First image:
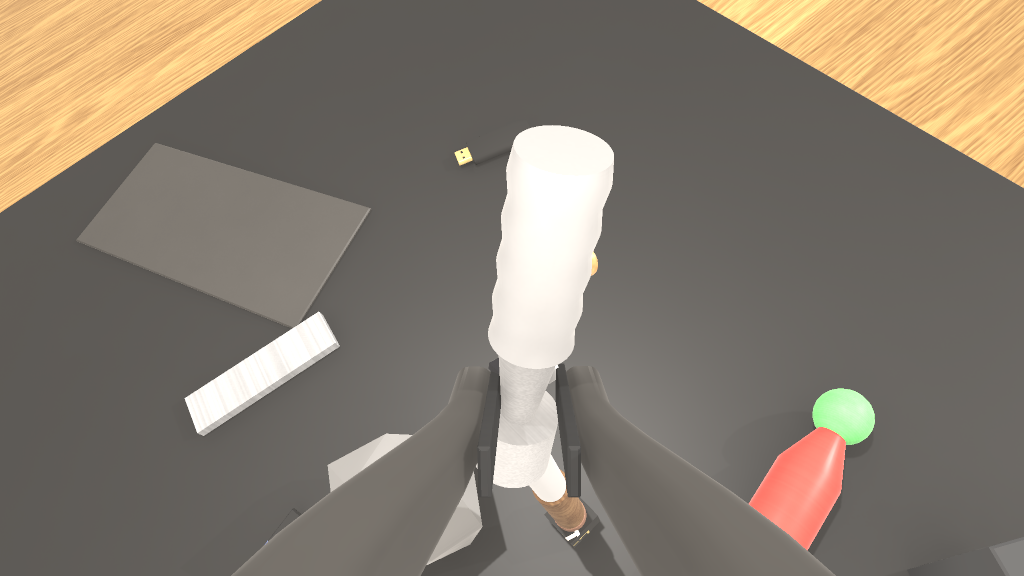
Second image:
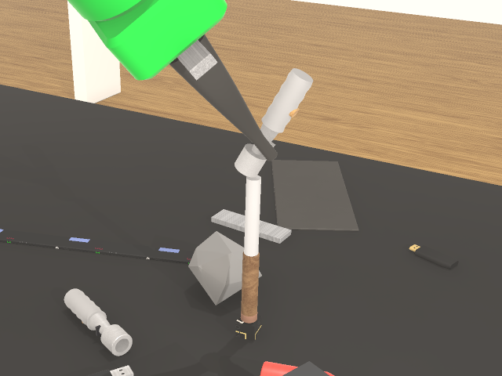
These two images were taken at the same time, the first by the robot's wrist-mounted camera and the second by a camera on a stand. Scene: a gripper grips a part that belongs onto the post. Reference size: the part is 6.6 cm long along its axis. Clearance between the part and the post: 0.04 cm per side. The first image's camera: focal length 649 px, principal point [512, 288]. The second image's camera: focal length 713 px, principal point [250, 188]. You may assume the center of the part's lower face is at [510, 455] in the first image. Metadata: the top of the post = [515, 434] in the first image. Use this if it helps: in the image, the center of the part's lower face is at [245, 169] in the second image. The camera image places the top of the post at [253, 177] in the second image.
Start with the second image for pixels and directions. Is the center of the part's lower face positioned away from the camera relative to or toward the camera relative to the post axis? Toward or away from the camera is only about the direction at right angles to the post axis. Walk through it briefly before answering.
The second image: bottom at [245, 169], post at [253, 177]
The first image: bottom at [510, 455], post at [515, 434]
Let g be the gap along the axis, d the offset away from the second image's camera, and s the offset to the right in the second image
s ≈ -4.9 mm
In the second image it looks 4.4 mm out along the axis: 0.91 g + 0.4 d = 4.4
In the first image it looks -2.6 mm out along the axis: 0.32 g + 0.82 d + 0.48 s = -2.6
Solving: g = 6.0 mm, d = -2.6 mm
=> toward
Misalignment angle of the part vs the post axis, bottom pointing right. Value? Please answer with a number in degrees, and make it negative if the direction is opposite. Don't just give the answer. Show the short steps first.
Bottom at [245, 169]
50 mm back along its center line: [288, 99]
If it were straight, that would be at [247, 86]
The difference has a component of 40.5 px right
At about 1.83 px/mm, that's 40.5 / 1.83 = 22.1 mm
Its tail end leans asin(22.1 / 50) = 26° that way, so its bottom points left
=> -26
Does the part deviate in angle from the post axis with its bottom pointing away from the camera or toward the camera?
away
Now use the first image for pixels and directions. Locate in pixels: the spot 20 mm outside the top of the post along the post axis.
[494, 404]
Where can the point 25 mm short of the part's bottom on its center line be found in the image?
[526, 367]
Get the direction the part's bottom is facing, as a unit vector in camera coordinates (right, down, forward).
[-0.10, 0.76, 0.65]
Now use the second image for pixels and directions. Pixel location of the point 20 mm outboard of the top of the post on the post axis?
[254, 145]
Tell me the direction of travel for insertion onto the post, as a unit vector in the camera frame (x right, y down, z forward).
[-0.03, 0.91, 0.42]
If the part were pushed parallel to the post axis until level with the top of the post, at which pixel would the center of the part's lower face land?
[245, 179]
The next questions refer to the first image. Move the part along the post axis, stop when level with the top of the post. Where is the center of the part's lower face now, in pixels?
[516, 462]
